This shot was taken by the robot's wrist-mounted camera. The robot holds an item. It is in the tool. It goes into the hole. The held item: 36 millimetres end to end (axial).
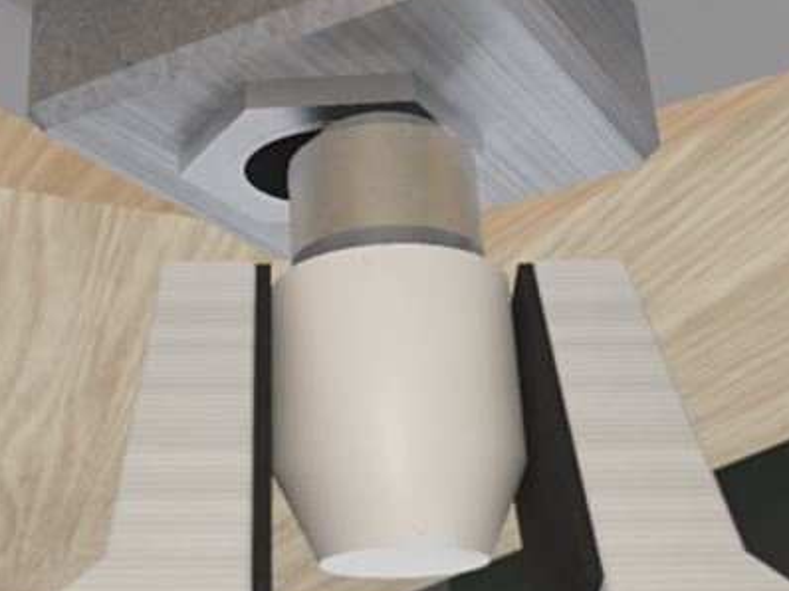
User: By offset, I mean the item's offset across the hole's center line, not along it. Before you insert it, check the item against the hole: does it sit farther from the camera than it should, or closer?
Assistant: Closer
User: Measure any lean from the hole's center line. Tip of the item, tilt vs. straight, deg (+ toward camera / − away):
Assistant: -2°
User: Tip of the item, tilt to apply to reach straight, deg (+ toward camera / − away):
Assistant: 2°
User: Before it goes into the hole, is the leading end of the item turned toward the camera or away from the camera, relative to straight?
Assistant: away
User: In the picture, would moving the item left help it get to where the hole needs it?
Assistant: Yes
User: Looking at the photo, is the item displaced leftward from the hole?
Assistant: No
